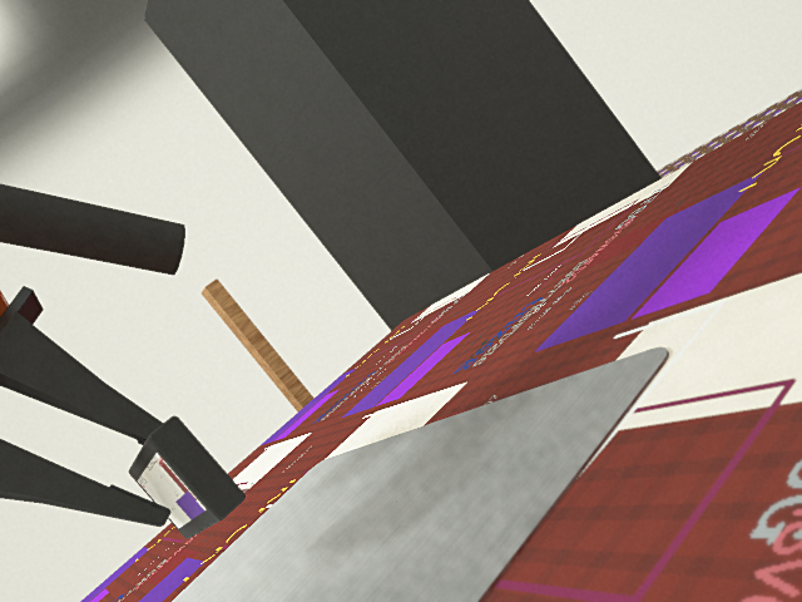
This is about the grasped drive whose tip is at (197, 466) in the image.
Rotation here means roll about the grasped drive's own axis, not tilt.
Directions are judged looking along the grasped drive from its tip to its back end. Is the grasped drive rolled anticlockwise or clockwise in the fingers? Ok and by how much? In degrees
clockwise, 22.1°

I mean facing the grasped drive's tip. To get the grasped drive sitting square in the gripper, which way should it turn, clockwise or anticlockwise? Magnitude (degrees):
anticlockwise, 22.1°

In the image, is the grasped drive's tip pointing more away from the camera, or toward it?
toward
